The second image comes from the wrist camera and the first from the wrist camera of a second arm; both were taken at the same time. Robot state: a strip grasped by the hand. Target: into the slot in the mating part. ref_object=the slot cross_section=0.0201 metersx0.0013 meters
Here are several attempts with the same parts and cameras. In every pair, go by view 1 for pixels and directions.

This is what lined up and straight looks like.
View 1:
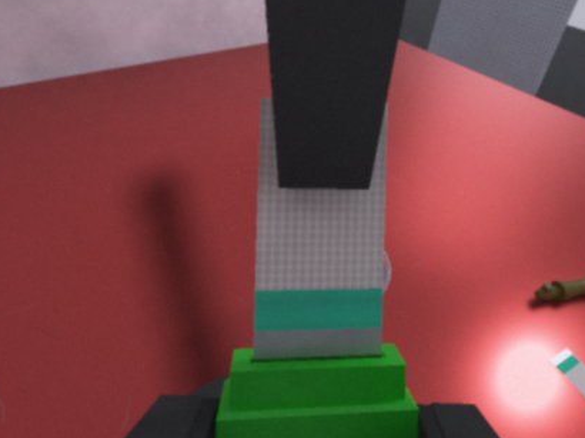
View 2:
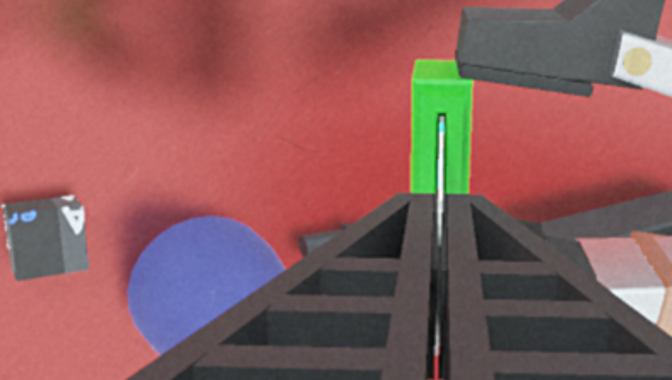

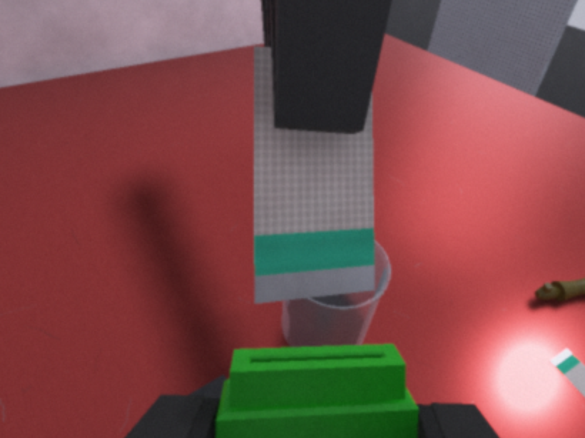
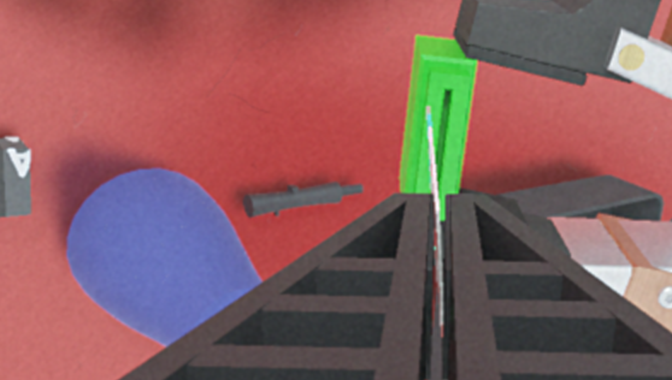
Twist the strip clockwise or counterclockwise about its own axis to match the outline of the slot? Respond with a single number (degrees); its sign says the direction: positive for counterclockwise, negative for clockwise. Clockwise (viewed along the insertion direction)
-10
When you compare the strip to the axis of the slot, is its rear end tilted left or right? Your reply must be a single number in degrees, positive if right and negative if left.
-2
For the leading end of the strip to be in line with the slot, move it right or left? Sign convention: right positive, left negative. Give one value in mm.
+0.4
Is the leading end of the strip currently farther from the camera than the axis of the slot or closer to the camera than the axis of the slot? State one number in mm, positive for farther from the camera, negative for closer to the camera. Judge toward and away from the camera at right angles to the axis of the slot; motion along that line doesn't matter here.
+2.1

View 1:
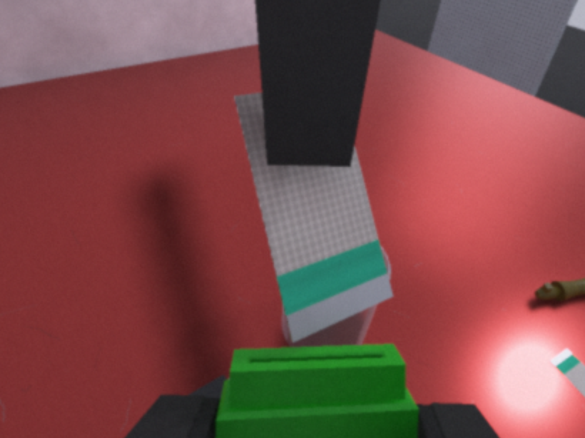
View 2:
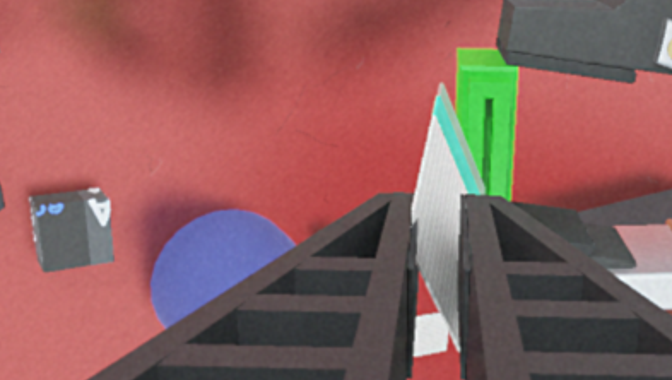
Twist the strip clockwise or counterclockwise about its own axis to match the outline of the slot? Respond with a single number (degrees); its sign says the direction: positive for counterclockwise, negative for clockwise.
-21
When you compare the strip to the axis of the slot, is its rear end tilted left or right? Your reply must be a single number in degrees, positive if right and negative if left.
-16
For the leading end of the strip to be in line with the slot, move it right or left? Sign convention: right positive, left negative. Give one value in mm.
-4.1
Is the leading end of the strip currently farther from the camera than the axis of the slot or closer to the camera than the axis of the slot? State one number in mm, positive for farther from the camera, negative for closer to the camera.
+4.7

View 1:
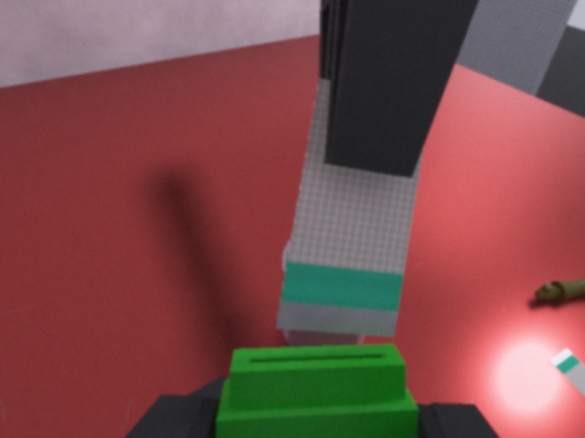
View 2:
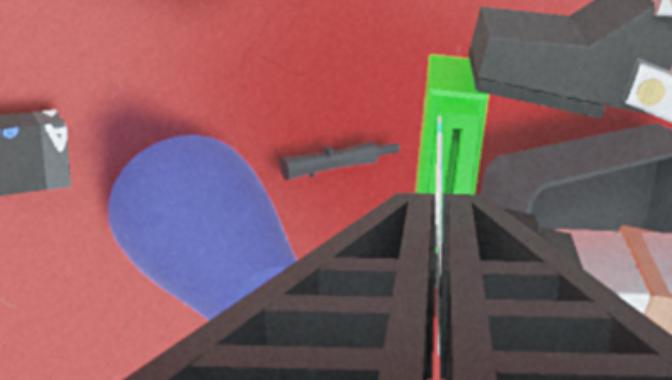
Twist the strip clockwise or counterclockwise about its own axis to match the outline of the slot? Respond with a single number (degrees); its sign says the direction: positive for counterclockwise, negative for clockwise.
-7
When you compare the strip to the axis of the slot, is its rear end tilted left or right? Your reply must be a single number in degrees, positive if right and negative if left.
+8
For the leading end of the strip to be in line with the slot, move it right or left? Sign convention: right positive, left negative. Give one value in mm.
-2.7
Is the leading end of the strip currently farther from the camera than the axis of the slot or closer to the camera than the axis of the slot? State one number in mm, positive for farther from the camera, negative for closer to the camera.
+2.3

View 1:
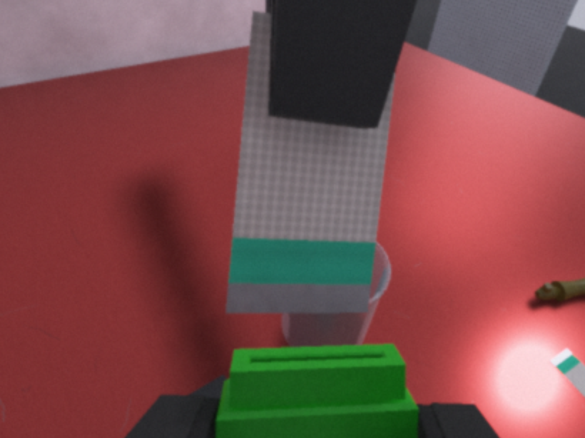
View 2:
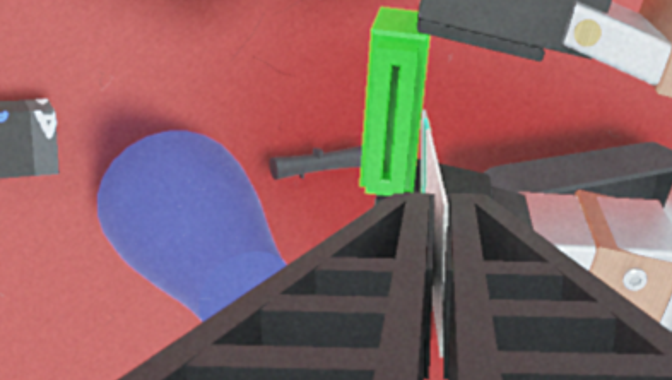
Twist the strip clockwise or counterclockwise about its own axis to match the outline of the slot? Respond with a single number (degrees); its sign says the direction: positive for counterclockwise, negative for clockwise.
-5
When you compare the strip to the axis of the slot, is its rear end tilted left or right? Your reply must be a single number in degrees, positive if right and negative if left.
+4
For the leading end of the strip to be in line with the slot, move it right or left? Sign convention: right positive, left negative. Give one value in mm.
+2.9
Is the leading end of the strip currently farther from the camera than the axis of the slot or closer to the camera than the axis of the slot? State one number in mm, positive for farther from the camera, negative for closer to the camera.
-6.4
